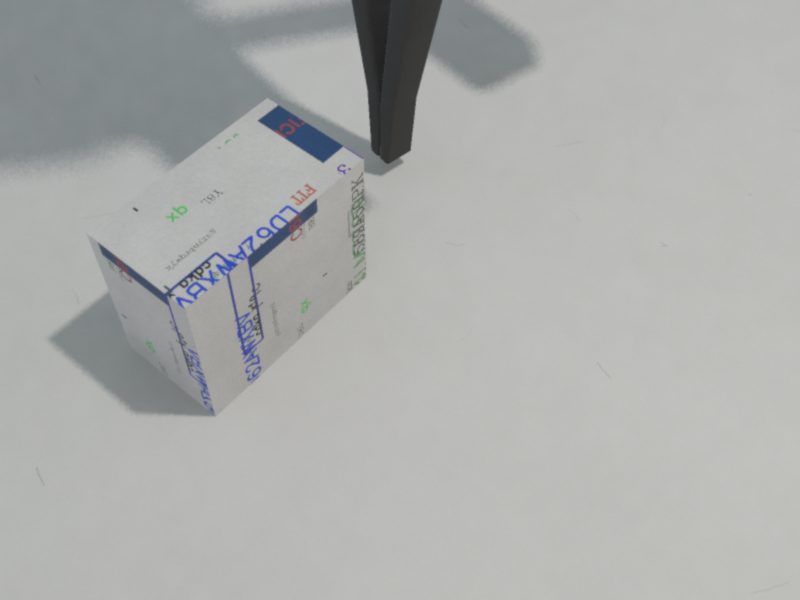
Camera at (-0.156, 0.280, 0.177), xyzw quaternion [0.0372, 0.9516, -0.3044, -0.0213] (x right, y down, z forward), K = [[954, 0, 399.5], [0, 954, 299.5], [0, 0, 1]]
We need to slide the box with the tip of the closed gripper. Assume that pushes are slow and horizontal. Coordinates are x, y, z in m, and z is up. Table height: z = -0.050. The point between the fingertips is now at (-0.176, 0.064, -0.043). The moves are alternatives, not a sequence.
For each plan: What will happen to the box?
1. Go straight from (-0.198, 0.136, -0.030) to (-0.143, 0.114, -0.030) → It slides, and turns counterclockwise by about 25° (seen from above).
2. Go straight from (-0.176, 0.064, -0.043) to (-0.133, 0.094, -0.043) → It slides, and turns counterclockwise by about 10° (seen from above).
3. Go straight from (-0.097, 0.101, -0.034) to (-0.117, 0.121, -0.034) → It slides, and turns counterclockwise by about 20° (seen from above).
